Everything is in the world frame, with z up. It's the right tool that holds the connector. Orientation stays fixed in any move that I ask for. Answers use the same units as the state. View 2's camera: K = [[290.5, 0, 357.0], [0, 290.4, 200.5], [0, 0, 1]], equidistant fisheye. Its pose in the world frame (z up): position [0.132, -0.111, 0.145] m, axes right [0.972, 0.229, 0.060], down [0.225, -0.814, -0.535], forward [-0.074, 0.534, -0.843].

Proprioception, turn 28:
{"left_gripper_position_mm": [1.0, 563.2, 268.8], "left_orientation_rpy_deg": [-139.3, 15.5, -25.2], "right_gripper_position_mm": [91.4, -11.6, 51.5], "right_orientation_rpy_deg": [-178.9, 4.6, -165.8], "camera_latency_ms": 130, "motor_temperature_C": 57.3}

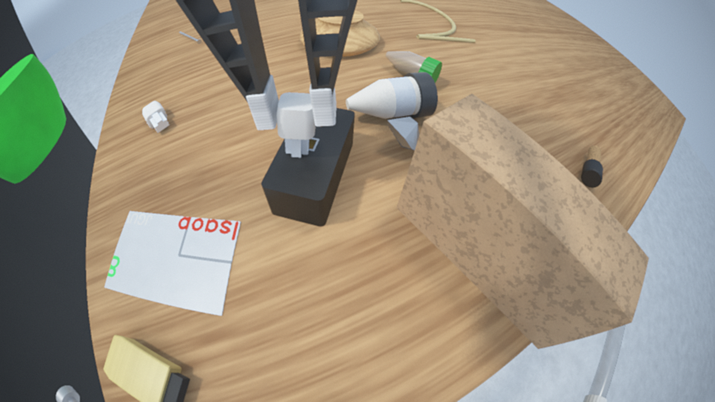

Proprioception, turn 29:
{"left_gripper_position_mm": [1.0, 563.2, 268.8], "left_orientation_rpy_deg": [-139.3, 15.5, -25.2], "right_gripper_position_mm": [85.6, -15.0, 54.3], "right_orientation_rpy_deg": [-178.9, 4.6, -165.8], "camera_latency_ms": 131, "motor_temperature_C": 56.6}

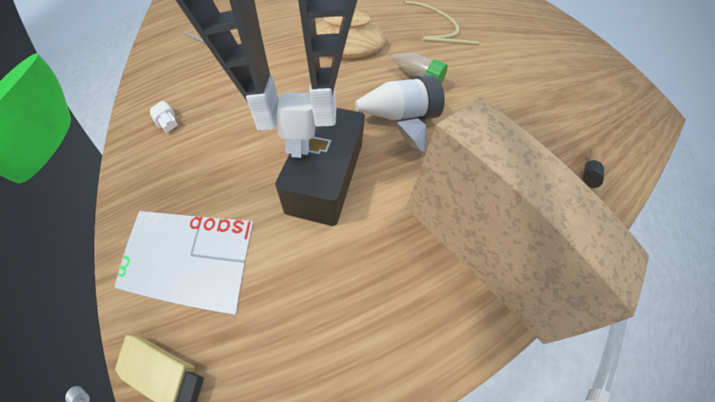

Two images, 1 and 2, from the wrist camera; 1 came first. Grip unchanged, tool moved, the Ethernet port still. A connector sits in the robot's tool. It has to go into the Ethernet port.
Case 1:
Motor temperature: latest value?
56.6 C
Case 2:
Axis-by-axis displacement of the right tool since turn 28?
[-5.8, -3.4, 2.8]
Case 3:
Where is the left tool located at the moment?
[1.0, 563.2, 268.8]
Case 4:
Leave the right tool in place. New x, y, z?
[85.6, -15.0, 54.3]
